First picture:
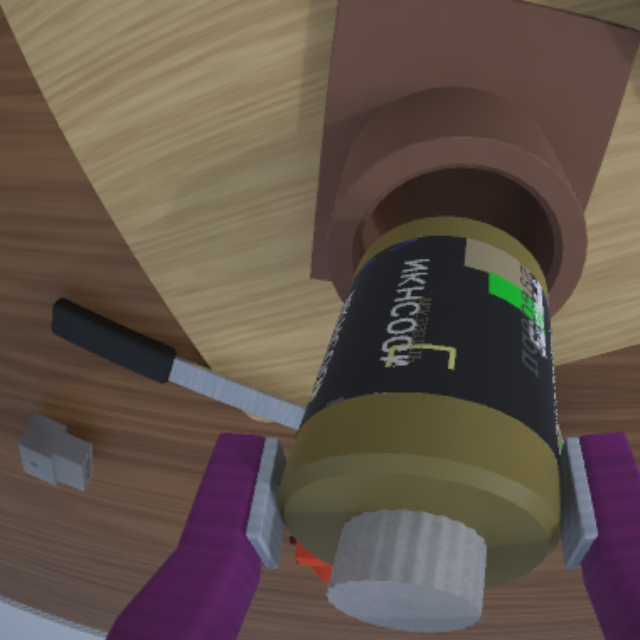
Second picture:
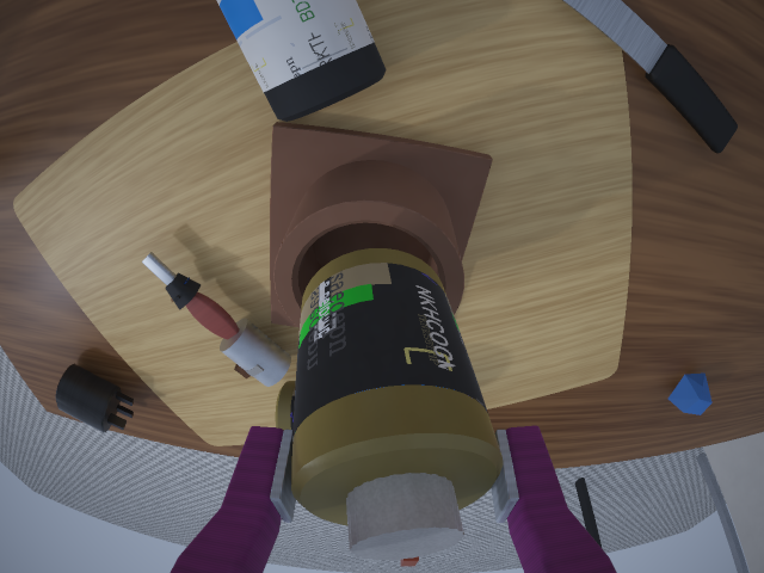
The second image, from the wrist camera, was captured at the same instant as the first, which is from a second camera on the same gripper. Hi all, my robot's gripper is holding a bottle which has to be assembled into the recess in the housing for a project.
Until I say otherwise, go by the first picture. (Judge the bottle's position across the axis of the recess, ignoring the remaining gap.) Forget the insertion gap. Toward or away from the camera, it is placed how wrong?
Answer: Too far away from the camera
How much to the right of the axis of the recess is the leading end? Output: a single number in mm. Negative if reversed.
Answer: -3
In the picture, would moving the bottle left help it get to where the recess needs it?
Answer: No
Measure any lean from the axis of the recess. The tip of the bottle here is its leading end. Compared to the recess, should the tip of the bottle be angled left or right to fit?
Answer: Left.
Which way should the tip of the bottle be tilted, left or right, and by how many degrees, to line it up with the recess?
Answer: Left, 7 degrees
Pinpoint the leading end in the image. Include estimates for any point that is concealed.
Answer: (450, 295)
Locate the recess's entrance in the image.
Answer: (458, 260)
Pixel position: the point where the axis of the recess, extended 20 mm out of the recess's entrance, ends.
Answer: (463, 309)
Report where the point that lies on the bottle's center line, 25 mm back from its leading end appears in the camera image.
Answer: (440, 368)
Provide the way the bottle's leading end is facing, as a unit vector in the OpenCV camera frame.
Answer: [0.15, -0.54, 0.83]
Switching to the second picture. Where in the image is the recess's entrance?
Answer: (368, 289)
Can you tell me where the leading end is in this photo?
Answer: (373, 306)
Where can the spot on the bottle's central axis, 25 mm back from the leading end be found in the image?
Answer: (381, 361)
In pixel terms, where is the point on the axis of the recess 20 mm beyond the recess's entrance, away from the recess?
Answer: (365, 327)
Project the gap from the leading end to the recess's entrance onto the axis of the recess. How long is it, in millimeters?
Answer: 12 mm
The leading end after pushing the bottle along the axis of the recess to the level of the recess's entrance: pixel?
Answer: (375, 284)
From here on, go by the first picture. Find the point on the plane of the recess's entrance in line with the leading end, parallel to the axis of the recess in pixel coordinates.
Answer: (448, 267)
